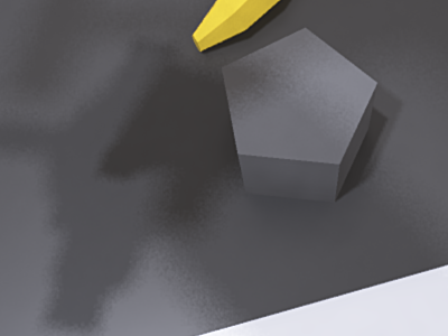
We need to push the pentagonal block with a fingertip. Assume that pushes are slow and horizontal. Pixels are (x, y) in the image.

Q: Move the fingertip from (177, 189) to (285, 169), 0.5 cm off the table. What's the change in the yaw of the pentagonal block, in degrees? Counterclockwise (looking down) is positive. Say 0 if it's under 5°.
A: 23
